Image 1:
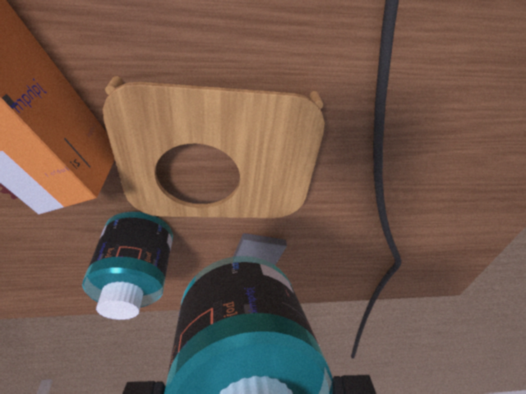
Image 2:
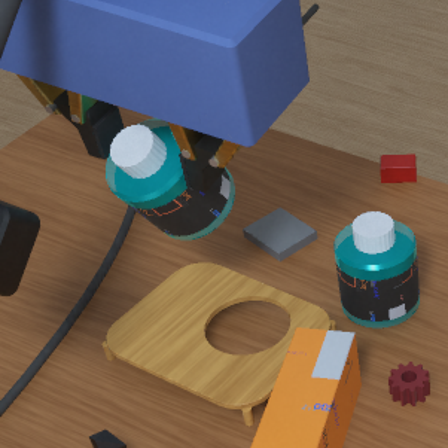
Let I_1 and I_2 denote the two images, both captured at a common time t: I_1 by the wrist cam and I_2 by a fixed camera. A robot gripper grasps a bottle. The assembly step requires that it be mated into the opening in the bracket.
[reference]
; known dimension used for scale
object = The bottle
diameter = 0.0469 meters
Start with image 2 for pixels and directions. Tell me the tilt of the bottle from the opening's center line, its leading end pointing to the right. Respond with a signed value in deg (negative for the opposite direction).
23
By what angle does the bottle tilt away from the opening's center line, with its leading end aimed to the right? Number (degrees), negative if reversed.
23
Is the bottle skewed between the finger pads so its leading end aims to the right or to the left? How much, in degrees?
9° right
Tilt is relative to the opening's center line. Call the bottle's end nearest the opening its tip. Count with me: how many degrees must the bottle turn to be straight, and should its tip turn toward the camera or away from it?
19 degrees, toward the camera.
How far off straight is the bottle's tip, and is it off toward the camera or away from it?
19°, away from the camera
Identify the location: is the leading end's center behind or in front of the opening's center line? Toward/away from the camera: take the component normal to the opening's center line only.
Behind
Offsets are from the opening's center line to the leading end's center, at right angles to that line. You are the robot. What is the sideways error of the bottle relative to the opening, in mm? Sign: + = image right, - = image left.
-12.0 mm
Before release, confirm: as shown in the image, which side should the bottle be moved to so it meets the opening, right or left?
Right
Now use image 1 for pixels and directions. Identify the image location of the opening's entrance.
(198, 178)
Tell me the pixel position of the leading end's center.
(239, 305)
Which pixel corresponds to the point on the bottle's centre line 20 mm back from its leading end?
(243, 338)
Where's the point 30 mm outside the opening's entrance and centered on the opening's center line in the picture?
(193, 216)
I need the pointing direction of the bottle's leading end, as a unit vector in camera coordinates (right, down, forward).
[-0.17, -0.25, 0.95]
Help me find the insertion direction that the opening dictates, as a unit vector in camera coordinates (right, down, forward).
[-0.09, -0.69, 0.72]
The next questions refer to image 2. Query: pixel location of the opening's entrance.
(247, 324)
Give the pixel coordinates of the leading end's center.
(196, 201)
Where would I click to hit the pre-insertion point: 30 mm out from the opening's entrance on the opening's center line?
(239, 285)
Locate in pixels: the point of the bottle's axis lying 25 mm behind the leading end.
(171, 180)
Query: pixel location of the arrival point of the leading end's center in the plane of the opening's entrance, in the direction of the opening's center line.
(221, 307)
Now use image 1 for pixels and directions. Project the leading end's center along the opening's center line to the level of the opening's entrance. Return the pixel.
(236, 185)
